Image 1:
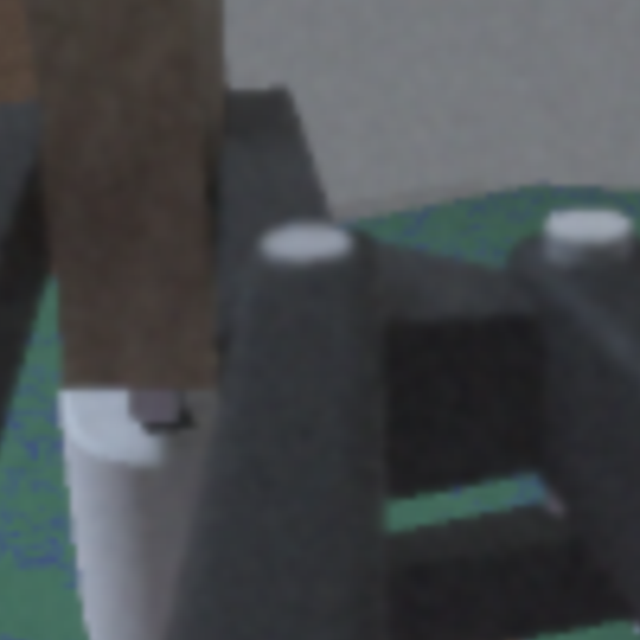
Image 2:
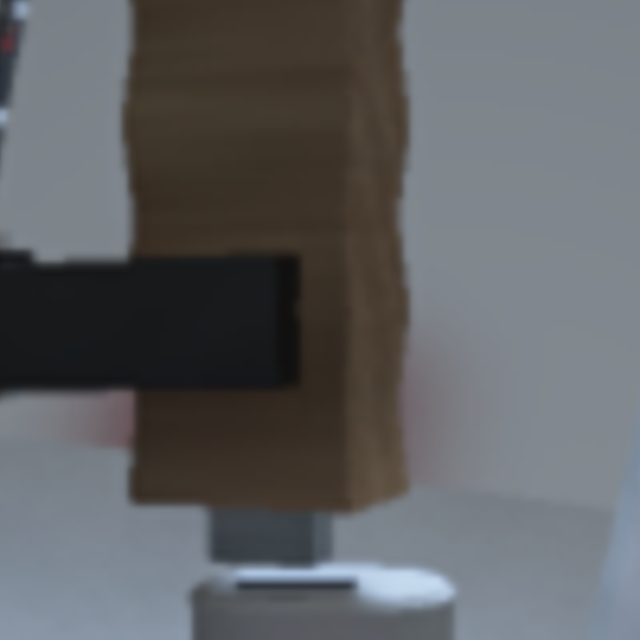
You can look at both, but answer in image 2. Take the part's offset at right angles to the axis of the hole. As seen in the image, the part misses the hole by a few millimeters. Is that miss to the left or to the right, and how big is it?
To the left, 2.0 mm
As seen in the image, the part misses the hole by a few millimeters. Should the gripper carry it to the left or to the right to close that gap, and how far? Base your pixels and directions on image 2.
To the right, 2.0 mm
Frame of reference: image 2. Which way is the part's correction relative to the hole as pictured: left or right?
Right
